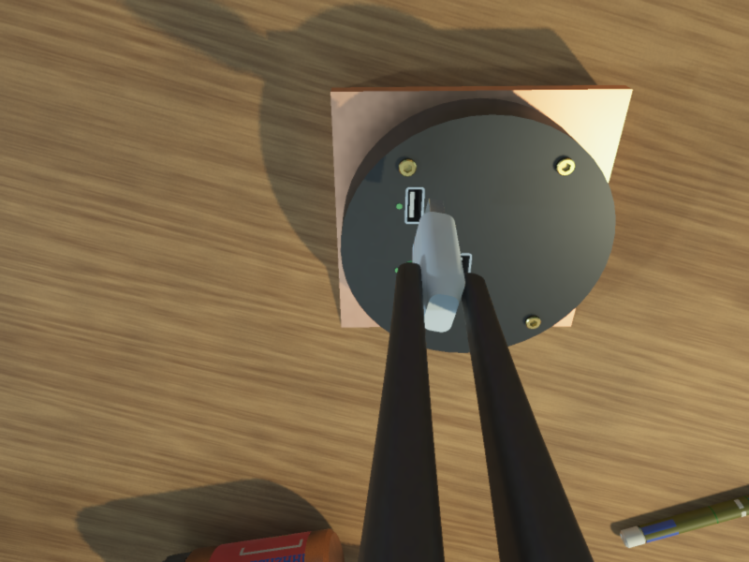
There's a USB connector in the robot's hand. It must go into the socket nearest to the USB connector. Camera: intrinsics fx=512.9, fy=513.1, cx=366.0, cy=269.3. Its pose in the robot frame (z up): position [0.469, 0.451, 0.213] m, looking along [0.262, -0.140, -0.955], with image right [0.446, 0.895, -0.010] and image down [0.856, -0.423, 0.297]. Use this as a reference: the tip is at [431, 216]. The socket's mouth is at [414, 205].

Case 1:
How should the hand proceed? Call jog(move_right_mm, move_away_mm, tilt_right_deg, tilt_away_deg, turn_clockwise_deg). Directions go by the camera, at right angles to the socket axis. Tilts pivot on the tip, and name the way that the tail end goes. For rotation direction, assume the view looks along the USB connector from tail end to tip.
jog(-4.6, 4.9, 3, 0, -10)
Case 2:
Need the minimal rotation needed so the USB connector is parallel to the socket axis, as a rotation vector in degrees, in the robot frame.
[-3, 1, 1]
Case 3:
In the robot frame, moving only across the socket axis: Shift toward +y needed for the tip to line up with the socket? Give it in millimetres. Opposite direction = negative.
-5.5
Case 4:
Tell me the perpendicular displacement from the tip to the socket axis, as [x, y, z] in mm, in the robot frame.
[3.5, -5.5, -1.5]
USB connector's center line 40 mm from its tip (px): [438, 294]
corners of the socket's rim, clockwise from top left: [408, 189], [422, 189], [420, 222], [406, 222]
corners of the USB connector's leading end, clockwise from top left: [428, 197], [443, 200], [433, 234], [419, 232]
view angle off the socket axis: 26°
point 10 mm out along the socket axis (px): [416, 219]
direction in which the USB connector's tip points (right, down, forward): [0.06, -0.55, 0.83]
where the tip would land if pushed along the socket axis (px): [425, 190]
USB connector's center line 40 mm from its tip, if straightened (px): [447, 292]
